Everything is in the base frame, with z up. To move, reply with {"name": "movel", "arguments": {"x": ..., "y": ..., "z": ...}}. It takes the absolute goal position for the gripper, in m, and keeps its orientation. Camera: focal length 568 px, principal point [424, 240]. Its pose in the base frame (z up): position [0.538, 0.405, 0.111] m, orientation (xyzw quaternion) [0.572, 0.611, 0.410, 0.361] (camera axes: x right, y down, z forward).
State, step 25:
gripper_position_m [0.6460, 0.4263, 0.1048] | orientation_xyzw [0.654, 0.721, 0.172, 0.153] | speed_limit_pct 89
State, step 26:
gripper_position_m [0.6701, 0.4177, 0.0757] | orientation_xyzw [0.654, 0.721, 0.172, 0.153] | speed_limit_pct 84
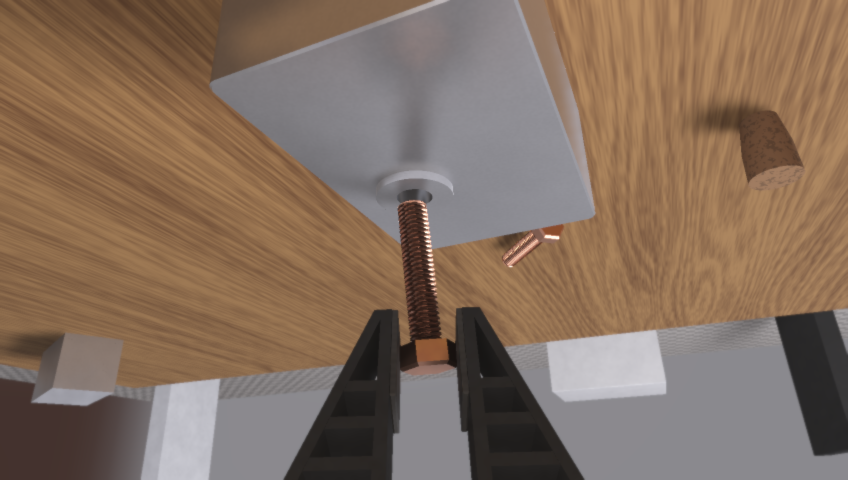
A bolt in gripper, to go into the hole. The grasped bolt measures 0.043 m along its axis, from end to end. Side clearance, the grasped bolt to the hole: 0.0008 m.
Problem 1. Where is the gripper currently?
[0.6701, 0.4177, 0.0757]
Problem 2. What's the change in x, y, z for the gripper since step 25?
[0.0241, -0.0086, -0.0291]
